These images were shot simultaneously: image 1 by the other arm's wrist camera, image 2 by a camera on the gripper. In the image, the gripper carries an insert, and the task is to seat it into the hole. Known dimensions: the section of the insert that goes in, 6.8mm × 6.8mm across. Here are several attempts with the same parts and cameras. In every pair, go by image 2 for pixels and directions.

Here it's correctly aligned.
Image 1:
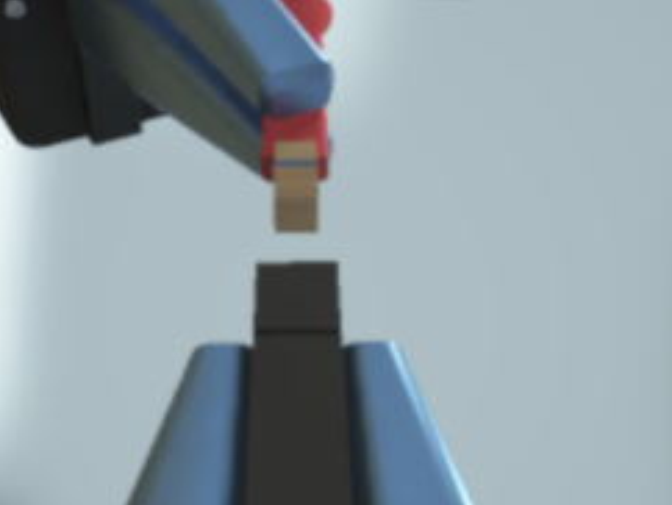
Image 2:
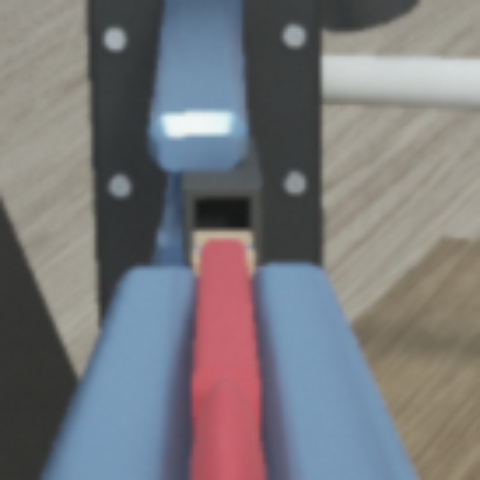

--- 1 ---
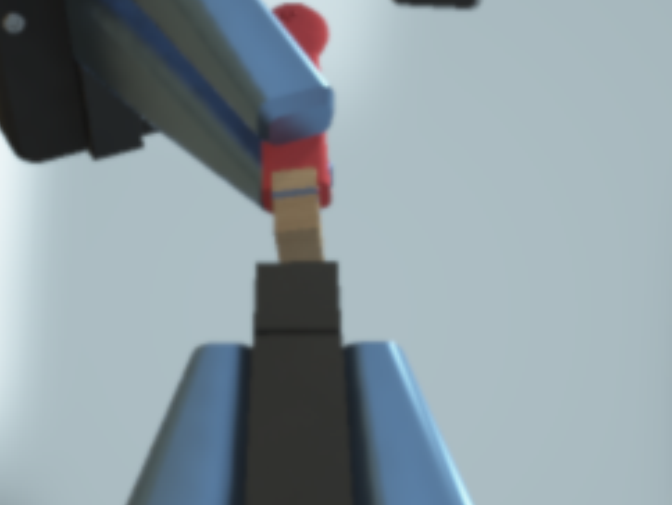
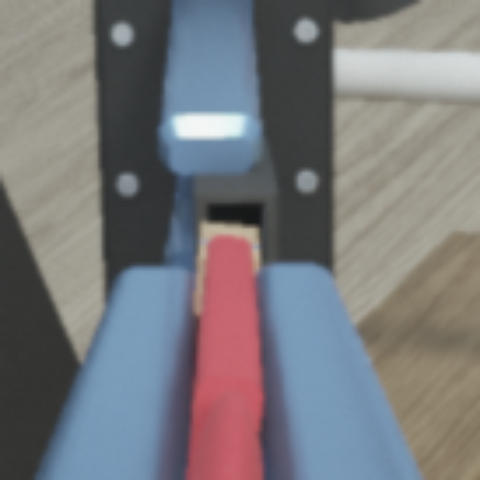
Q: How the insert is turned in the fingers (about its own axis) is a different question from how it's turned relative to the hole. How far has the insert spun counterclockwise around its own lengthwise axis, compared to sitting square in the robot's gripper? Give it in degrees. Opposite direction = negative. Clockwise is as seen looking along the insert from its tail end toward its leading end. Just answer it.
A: -7

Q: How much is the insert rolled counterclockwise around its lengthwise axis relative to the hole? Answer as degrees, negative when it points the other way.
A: -7
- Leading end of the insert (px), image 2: x=226, y=251

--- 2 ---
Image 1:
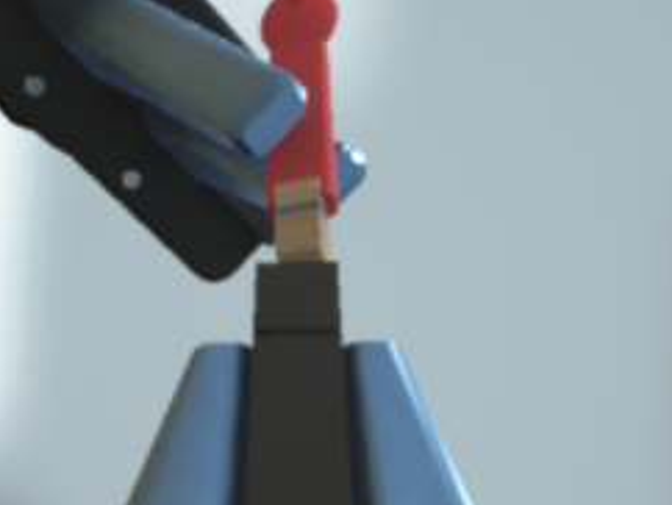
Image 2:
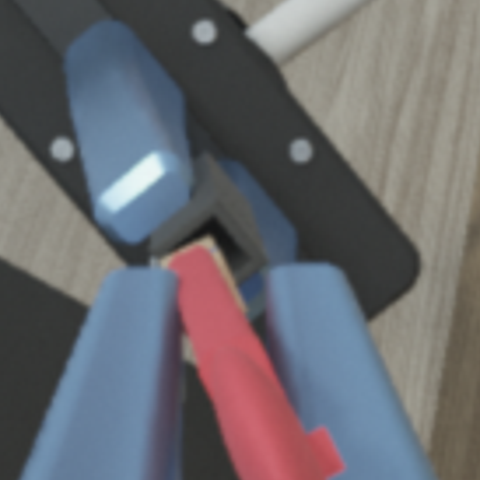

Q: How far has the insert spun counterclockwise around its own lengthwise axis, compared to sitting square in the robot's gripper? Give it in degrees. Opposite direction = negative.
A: 24

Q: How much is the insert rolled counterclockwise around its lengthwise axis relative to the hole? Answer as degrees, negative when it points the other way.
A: -14
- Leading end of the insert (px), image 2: x=196, y=272

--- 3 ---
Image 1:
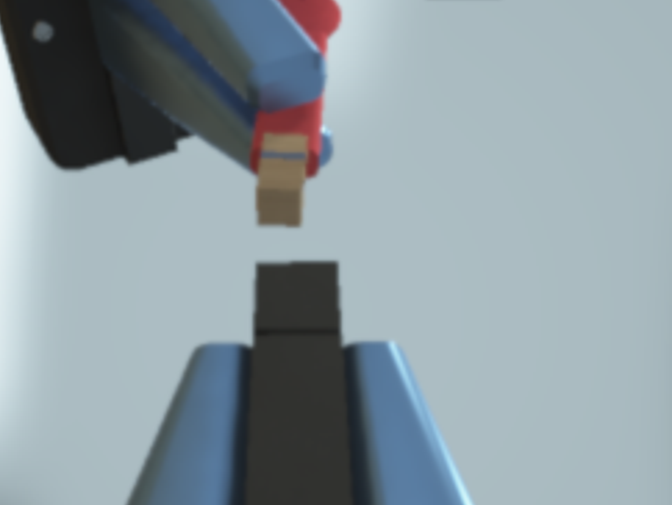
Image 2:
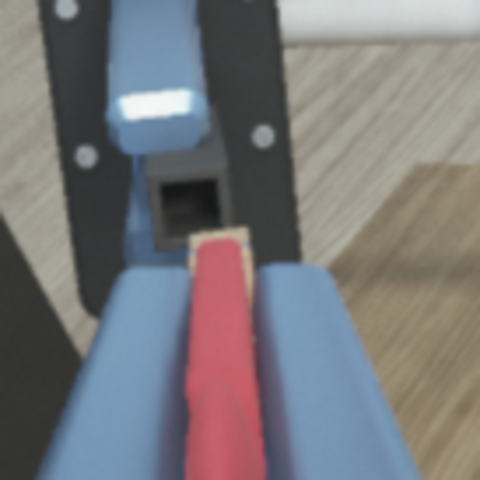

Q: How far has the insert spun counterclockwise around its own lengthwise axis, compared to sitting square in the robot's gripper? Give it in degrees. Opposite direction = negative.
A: 7

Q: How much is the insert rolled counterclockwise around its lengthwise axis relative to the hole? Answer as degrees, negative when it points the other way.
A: 2
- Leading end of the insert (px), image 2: x=223, y=257

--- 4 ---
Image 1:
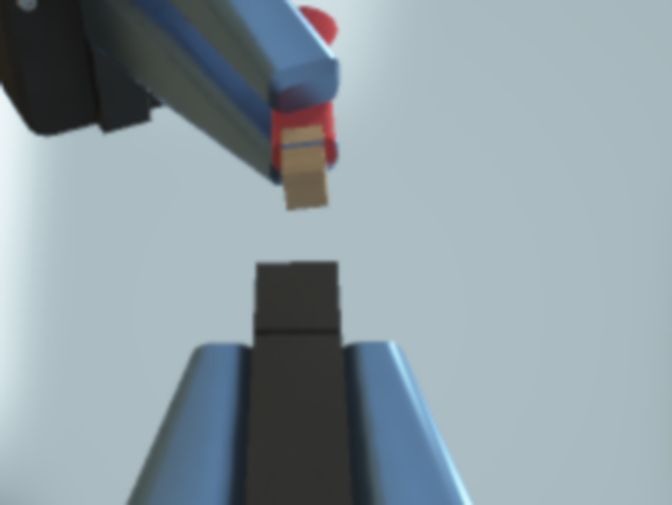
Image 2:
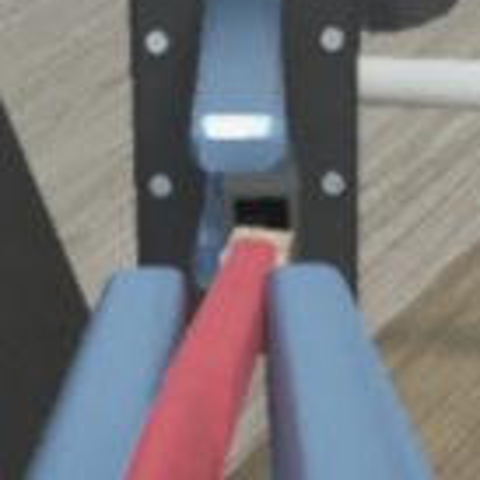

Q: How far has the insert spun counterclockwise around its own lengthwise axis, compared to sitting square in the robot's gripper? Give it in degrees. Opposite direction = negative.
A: -6

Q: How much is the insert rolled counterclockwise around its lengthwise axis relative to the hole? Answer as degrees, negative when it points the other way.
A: -6
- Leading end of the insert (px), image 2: x=261, y=256
